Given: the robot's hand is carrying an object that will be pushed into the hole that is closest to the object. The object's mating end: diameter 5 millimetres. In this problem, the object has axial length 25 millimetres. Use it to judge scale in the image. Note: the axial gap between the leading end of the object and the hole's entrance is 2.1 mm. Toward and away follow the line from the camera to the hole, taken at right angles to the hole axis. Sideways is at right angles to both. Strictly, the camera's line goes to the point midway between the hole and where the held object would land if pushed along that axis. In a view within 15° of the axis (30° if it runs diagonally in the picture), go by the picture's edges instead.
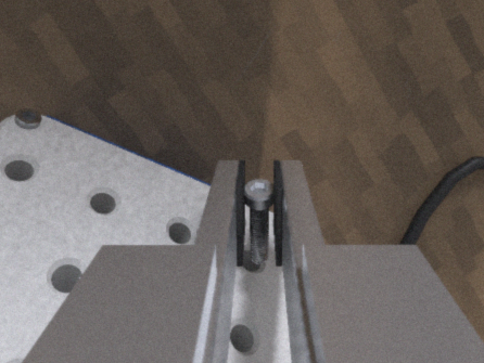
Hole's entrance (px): [252, 258]
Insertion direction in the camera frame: [-0.47, 0.68, 0.55]
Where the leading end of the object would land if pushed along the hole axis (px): [255, 260]
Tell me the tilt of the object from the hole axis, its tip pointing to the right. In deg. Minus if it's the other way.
27
